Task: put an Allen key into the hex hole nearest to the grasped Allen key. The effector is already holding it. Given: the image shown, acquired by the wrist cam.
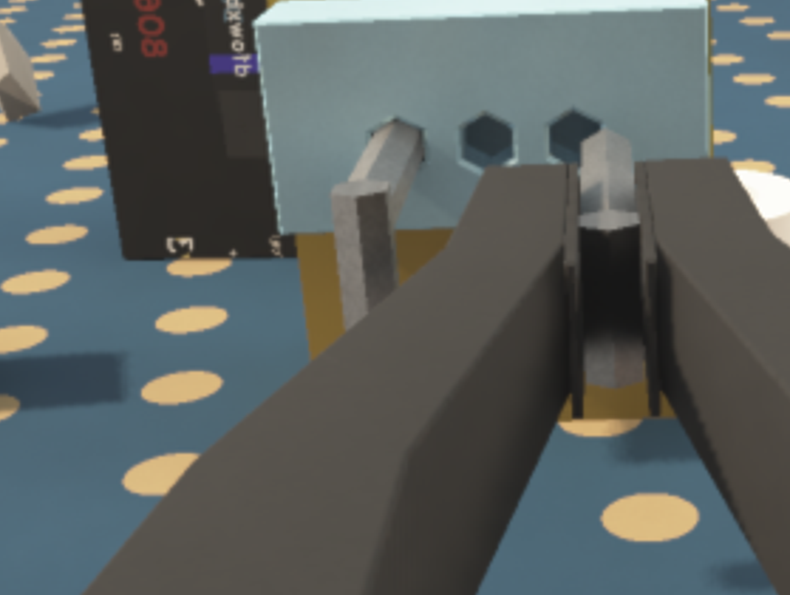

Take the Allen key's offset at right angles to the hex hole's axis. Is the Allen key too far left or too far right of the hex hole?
right
